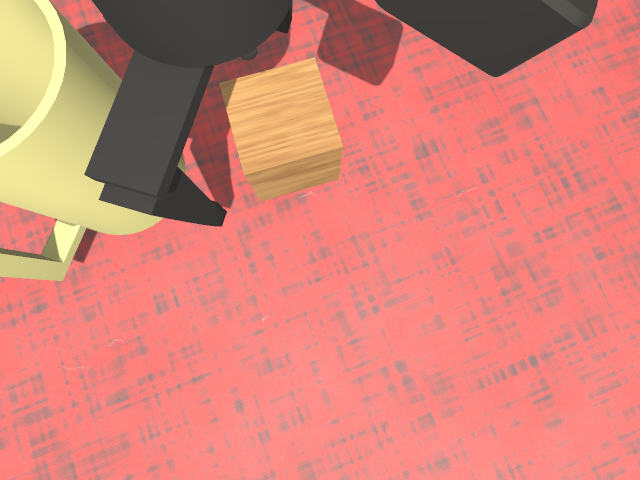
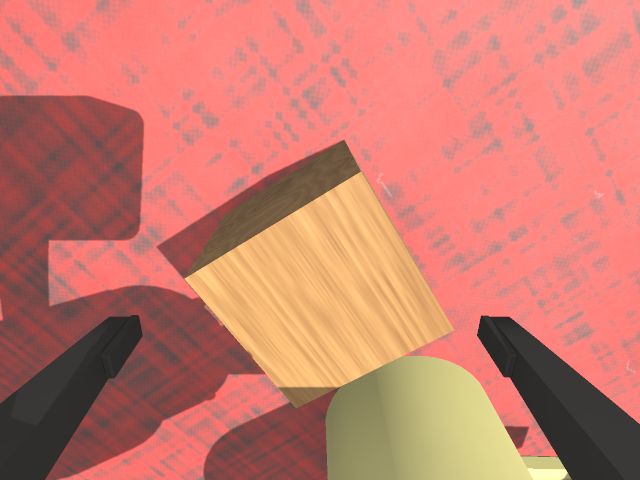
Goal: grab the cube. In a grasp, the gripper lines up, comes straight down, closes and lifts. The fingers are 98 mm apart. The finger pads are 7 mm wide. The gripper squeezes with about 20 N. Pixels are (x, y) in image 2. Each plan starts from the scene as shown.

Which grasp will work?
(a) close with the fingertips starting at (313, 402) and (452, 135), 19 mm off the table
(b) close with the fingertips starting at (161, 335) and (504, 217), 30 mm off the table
(b)
